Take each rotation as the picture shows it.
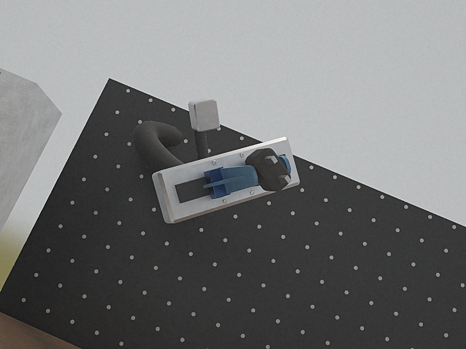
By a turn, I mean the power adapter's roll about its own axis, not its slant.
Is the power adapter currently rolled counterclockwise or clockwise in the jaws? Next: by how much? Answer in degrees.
22 deg counterclockwise
